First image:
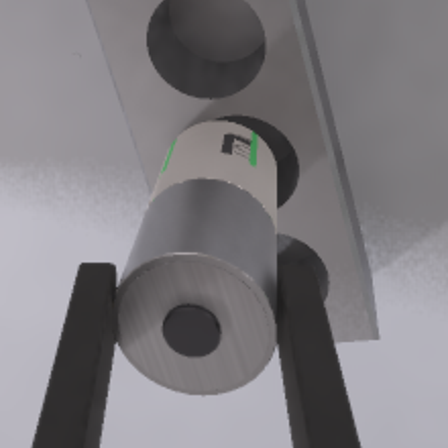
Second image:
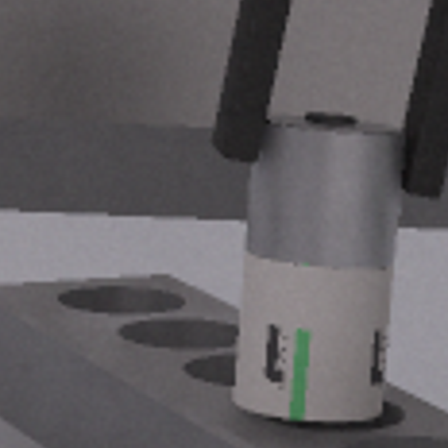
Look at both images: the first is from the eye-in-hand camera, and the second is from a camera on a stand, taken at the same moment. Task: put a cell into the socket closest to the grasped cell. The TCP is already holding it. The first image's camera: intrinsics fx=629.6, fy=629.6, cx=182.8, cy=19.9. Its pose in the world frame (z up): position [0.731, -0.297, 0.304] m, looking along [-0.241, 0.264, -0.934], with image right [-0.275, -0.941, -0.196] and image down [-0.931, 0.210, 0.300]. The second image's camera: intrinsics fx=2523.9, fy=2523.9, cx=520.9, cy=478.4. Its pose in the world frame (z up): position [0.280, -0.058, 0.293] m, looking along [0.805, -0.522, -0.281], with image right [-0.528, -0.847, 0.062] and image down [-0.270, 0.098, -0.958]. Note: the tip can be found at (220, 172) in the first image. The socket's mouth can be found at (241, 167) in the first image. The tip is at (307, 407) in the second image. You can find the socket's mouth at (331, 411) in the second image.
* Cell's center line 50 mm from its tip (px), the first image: (192, 327)
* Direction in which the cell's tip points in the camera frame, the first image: [0.14, -0.25, 0.96]
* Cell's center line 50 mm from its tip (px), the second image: (330, 122)
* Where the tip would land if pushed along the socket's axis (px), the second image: (307, 413)
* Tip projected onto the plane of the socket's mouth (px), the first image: (221, 169)
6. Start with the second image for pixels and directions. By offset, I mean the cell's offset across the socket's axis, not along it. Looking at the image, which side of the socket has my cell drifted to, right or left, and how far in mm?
Left, 4.3 mm
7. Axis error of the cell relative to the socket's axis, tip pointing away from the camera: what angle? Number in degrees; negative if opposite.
-4
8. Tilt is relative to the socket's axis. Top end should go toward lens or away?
toward
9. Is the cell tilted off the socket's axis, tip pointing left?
Yes
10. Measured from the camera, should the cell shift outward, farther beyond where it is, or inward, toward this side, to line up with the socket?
Outward
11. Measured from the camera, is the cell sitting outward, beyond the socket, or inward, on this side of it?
Inward
